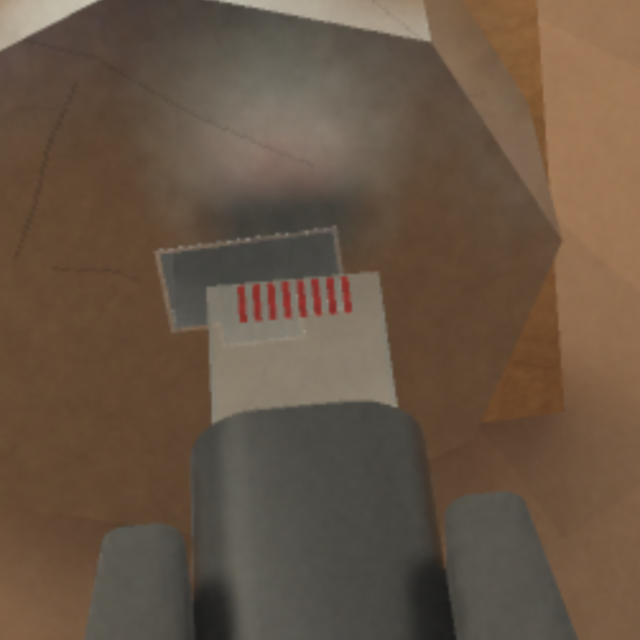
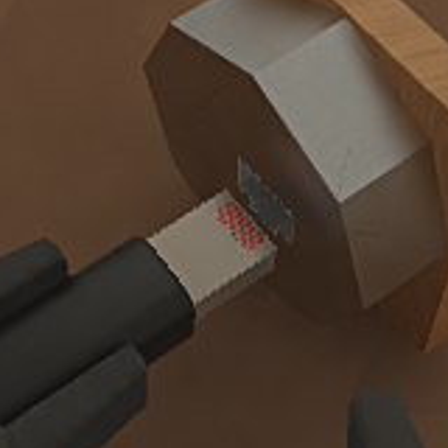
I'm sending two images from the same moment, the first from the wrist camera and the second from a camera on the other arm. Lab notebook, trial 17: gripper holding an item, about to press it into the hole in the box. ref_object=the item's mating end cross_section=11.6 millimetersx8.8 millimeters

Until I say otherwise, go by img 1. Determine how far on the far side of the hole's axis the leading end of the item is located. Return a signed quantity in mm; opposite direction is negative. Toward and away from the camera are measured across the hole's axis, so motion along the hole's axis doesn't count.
-1.1
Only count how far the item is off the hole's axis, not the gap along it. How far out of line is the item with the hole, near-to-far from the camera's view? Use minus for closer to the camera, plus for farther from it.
-1.1 mm
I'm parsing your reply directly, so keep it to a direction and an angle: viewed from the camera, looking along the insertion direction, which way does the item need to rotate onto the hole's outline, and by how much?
counterclockwise 3.0°
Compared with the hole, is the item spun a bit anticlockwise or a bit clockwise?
clockwise
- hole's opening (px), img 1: (252, 280)
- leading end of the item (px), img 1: (295, 313)
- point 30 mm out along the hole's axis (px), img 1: (276, 623)
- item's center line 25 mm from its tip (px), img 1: (321, 605)
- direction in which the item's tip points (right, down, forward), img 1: [-0.05, -0.58, 0.82]
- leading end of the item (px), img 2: (250, 228)
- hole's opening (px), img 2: (264, 200)
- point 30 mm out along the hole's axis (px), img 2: (95, 311)
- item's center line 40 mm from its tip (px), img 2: (14, 383)
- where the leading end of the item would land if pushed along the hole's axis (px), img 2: (277, 210)
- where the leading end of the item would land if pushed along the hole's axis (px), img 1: (291, 265)
